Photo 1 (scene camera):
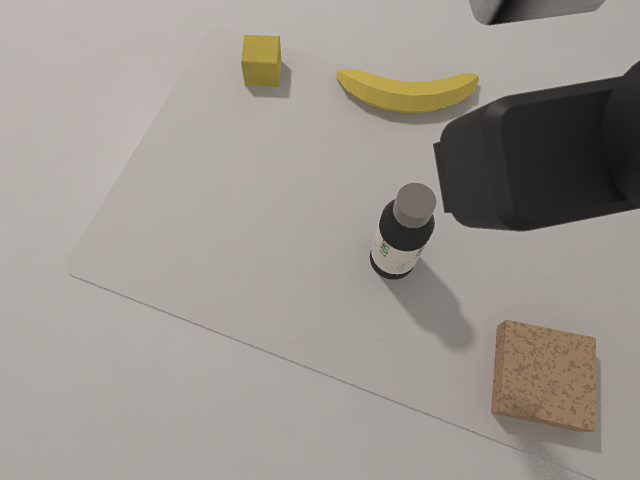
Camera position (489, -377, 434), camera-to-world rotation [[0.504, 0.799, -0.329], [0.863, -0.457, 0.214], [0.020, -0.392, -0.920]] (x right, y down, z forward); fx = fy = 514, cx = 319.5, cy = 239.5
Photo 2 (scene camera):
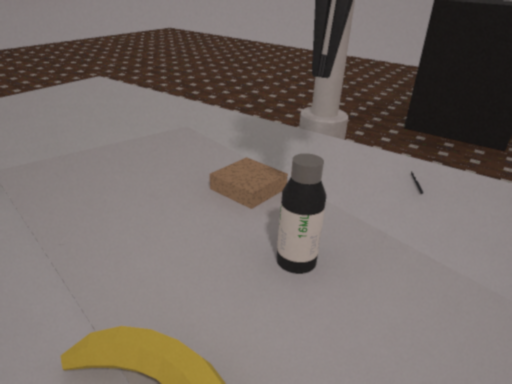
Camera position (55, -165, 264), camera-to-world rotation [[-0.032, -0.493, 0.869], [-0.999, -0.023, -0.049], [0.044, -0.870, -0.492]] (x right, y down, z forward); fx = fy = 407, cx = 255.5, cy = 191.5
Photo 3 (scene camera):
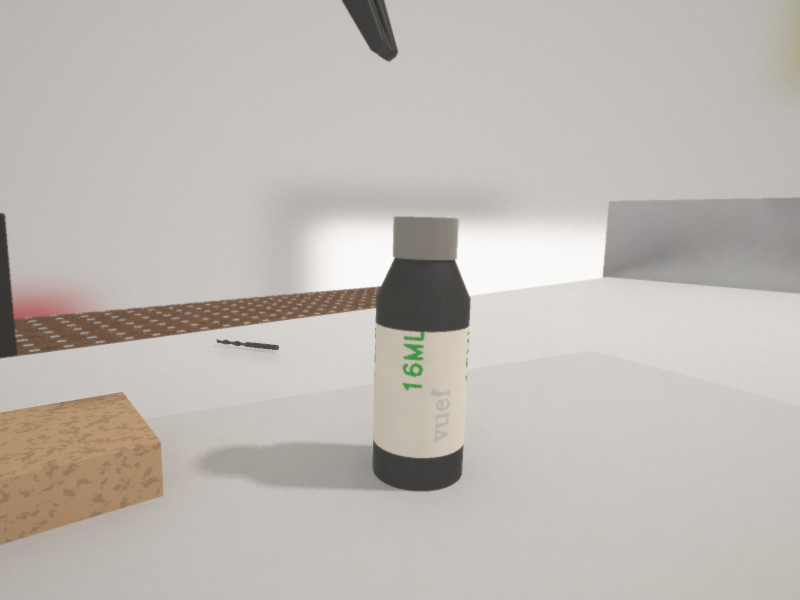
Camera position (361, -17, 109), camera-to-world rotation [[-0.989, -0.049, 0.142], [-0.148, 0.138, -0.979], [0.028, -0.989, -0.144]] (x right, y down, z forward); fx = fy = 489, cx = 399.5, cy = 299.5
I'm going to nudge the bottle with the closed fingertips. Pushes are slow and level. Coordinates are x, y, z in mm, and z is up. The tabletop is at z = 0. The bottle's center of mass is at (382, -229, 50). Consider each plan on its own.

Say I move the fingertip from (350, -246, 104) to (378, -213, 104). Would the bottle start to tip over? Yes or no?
Yes

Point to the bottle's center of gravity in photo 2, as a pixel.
(301, 219)

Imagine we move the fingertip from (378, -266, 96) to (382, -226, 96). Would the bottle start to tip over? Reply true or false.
true

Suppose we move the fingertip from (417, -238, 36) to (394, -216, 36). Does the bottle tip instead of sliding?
No

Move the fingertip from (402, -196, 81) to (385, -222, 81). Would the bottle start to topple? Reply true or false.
true

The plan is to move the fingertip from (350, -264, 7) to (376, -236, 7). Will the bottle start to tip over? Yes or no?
No

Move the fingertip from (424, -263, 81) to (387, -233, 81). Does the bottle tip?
Yes.
